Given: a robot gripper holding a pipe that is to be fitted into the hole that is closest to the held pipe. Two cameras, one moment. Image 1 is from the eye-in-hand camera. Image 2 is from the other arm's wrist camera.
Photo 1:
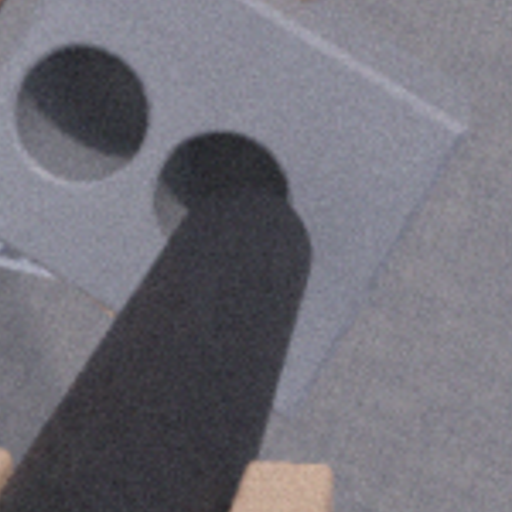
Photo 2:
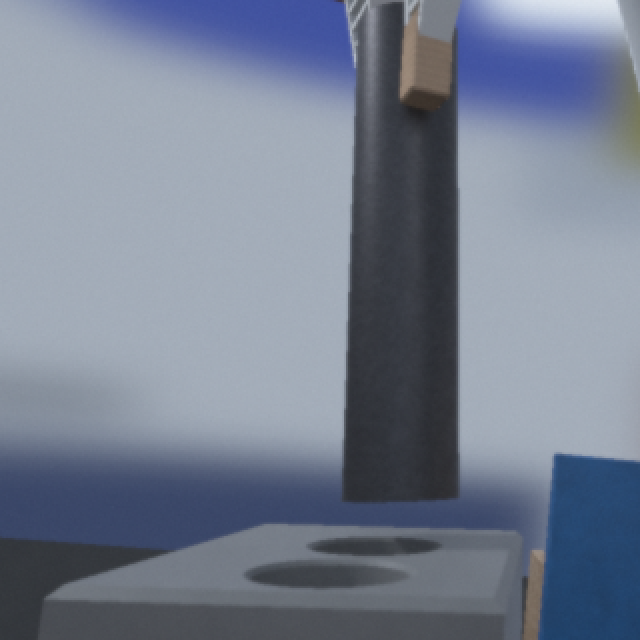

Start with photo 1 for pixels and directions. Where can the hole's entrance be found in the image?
(220, 202)
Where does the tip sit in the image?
(241, 256)
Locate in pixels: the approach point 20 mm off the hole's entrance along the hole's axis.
(190, 244)
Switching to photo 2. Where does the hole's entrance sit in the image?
(375, 545)
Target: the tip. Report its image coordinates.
(401, 499)
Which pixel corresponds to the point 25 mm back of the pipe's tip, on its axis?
(403, 364)
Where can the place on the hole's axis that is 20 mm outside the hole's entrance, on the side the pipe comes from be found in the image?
(382, 428)
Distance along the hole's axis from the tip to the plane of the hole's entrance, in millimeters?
7.2 mm
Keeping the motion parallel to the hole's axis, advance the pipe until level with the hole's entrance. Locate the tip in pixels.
(398, 540)
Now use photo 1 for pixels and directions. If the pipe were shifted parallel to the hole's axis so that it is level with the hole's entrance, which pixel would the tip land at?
(250, 241)
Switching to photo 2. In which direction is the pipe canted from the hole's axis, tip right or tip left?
right
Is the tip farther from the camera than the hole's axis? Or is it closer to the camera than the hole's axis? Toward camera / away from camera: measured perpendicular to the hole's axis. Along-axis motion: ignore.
farther
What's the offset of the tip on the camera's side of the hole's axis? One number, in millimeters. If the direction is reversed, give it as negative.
-6.6
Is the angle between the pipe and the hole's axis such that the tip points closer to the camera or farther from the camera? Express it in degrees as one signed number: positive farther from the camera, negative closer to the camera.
-2
